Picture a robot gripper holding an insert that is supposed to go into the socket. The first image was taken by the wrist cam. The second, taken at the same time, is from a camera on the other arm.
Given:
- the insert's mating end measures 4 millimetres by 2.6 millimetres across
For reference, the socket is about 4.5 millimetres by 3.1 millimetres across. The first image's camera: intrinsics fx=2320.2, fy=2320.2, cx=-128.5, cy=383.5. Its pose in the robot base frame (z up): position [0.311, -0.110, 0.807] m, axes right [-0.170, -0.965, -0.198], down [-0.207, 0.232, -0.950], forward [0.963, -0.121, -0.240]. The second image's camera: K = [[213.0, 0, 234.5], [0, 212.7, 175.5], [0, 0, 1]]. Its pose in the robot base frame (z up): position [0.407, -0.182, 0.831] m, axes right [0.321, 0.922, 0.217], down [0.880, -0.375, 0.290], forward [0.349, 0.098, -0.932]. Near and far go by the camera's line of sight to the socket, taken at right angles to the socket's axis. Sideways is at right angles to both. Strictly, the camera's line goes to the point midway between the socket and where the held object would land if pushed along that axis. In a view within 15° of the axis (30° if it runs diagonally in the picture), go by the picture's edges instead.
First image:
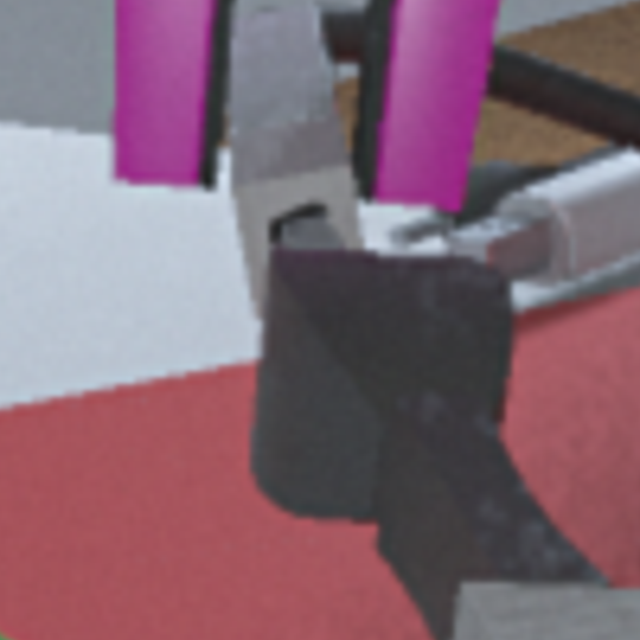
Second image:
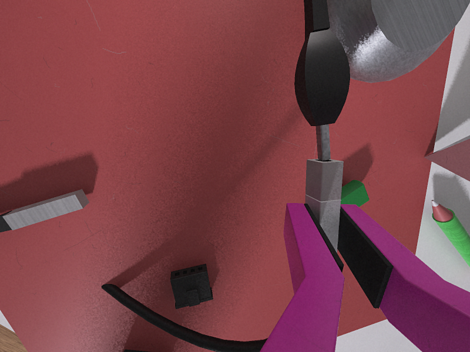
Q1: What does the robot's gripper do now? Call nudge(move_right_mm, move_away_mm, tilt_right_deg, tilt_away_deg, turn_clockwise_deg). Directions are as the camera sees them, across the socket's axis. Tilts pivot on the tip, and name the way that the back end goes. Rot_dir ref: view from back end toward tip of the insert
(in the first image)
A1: nudge(0.1, 0.0, -7, 0, -15)

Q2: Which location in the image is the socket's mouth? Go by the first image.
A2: (302, 245)

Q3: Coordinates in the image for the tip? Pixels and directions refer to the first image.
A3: (301, 247)

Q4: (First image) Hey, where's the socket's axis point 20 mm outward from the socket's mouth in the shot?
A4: (321, 378)

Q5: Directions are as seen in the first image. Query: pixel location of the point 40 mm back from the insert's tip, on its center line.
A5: (472, 550)

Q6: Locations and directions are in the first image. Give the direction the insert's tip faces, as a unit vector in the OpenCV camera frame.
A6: [0.00, -0.35, 0.94]

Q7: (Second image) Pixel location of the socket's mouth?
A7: (324, 160)

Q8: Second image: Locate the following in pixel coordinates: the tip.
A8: (324, 159)

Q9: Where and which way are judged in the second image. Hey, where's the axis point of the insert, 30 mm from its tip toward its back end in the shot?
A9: (317, 44)

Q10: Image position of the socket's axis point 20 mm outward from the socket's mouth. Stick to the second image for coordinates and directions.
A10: (328, 86)

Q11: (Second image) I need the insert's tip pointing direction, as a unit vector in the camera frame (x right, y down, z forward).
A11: [0.15, 0.96, 0.22]

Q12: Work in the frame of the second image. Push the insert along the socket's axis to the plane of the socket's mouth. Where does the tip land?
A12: (324, 160)

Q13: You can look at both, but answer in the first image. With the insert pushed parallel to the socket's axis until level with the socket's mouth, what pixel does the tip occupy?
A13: (301, 245)
